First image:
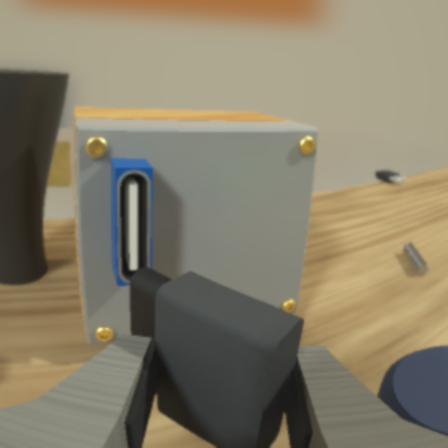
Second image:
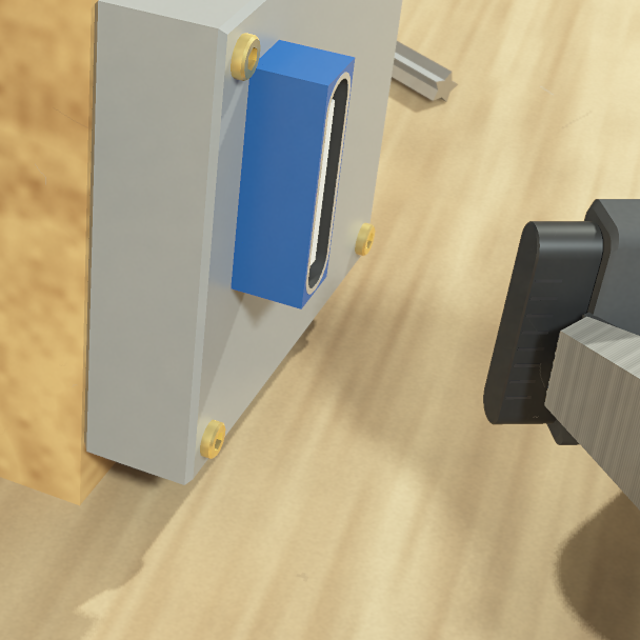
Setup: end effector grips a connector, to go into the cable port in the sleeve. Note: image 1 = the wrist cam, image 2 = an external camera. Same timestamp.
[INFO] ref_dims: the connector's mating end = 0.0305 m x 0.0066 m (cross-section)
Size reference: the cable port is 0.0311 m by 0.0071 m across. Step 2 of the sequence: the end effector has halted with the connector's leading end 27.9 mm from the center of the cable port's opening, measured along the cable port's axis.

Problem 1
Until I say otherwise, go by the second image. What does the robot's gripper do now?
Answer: Tilt the connector's tail end 15° toward the bottom of the picture and 29° toward the viewer, pivoting on its leading end. Move the connector 11.3 mm toward the top of the picture and 2.7 mm toward the viewer. Then push it straight in.

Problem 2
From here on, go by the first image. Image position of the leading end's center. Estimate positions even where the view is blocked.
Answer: [141, 328]

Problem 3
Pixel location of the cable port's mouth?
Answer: [133, 230]

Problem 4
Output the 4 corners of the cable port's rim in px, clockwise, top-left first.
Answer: [120, 173], [148, 173], [147, 279], [121, 281]

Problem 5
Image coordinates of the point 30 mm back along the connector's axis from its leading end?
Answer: [267, 397]

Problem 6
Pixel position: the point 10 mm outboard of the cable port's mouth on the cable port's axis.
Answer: [141, 246]

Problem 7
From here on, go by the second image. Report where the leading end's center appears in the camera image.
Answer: [508, 326]

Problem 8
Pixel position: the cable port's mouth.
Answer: [327, 187]

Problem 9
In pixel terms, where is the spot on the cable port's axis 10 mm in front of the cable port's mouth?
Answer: [398, 206]

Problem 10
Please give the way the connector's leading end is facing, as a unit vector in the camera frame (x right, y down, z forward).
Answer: [-1.00, 0.01, -0.10]

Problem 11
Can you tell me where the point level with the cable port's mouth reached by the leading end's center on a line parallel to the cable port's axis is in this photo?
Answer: [309, 269]

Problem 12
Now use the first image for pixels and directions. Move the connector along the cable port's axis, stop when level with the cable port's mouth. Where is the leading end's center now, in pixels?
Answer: [121, 267]

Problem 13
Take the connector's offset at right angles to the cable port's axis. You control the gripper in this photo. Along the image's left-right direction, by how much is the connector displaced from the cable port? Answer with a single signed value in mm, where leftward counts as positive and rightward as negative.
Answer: +6.7 mm

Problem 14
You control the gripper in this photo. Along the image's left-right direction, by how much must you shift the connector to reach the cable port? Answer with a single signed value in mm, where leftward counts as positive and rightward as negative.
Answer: -6.7 mm
